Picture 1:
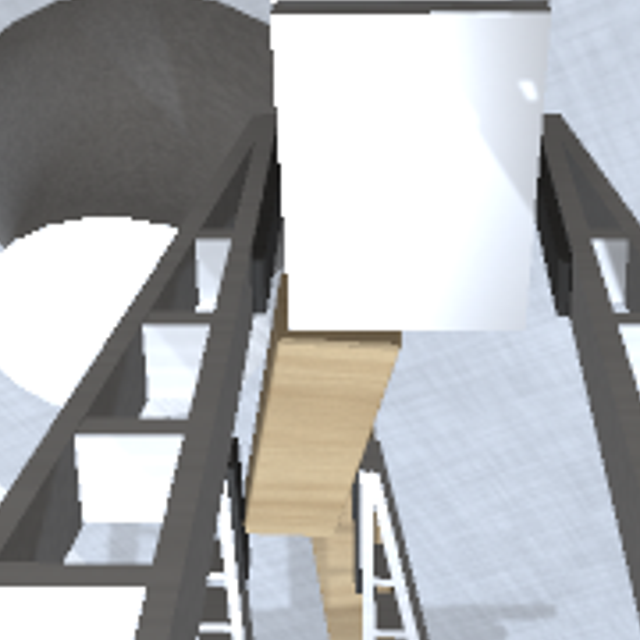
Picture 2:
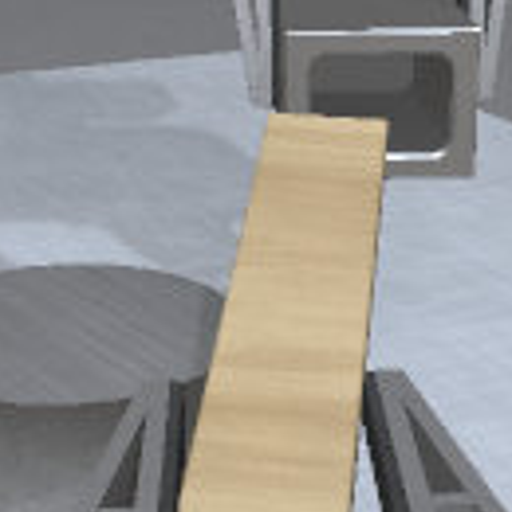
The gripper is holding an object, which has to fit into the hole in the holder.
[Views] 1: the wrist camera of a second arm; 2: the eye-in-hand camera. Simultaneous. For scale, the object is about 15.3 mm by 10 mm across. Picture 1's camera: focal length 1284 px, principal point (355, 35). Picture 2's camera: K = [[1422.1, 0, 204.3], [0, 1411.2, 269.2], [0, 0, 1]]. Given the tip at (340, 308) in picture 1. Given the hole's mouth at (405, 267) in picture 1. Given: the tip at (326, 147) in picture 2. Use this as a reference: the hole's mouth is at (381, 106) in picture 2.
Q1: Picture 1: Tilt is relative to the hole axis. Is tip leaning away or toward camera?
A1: toward
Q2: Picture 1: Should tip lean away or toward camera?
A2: away
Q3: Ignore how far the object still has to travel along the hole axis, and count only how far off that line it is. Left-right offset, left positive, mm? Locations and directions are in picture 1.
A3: 8.0 mm
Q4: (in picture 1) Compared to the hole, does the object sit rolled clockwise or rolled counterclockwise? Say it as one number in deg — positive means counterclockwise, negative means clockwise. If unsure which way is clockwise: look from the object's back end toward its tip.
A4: -2
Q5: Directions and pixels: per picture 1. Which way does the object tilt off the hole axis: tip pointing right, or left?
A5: Right
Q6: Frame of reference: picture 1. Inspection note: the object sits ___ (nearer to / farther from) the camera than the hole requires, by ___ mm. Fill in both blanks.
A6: Farther from, 3.2 mm
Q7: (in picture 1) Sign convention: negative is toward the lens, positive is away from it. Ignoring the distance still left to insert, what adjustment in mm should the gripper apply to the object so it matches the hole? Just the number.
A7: -3.2
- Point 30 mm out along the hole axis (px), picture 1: (404, 433)
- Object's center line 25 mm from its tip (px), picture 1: (319, 389)
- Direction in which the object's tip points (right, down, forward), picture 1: [0.13, -0.62, -0.77]
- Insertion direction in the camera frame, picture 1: [-0.02, -0.83, -0.56]
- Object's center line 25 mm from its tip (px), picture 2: (309, 259)
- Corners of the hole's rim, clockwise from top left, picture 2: (310, 57), (454, 55), (450, 154), (310, 156)
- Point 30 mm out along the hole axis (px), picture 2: (408, 163)
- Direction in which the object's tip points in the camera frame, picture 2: [0.15, -0.59, 0.79]
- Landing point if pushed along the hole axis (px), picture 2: (321, 129)
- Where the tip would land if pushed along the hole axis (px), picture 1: (338, 249)
